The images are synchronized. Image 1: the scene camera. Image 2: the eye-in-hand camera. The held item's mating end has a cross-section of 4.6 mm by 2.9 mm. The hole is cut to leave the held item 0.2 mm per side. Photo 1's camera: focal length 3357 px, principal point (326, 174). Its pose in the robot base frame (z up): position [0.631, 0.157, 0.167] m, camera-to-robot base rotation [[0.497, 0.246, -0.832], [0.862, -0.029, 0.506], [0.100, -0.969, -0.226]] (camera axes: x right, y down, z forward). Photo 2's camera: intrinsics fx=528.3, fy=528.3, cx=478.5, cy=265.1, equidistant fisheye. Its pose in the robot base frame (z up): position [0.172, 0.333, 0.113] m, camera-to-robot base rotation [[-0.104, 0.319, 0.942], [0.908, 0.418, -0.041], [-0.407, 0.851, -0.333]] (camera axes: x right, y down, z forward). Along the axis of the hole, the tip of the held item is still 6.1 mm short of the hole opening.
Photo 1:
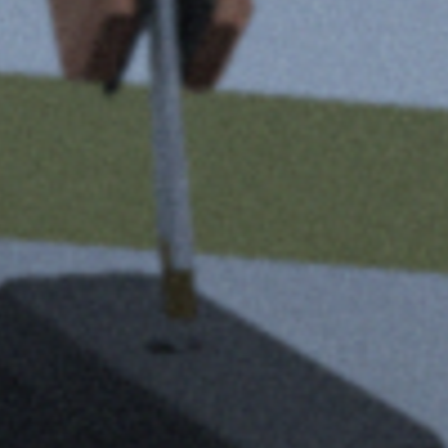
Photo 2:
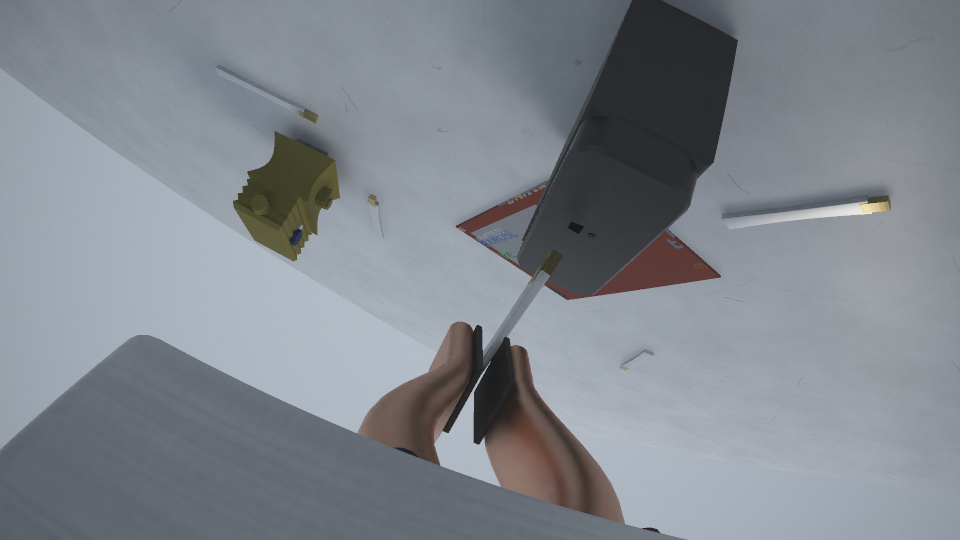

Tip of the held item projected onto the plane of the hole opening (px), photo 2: (563, 234)
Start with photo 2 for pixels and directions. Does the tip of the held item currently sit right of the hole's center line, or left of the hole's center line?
Left
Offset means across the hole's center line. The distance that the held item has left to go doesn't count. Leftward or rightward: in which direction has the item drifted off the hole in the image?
Leftward
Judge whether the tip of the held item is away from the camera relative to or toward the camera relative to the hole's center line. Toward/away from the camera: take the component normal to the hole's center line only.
Away
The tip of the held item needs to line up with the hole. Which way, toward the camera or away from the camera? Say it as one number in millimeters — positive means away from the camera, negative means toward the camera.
-6.0
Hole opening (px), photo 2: (575, 227)
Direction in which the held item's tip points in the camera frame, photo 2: [0.56, -0.77, 0.32]
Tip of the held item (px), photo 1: (180, 315)
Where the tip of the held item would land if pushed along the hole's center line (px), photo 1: (175, 364)
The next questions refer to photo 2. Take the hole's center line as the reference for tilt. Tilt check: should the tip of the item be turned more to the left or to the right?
left
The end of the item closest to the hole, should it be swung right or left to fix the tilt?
It should be swung left.
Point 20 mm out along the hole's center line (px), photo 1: (177, 188)
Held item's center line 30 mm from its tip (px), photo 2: (490, 350)
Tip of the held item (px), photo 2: (555, 254)
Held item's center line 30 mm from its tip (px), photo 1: (163, 73)
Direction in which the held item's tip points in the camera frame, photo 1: [0.05, 0.95, 0.31]
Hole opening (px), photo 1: (162, 348)
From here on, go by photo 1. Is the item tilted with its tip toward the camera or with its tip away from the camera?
It's tilted 5° with its tip away from the camera.
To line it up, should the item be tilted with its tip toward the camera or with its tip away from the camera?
Tilt it 5° with its tip toward the camera.
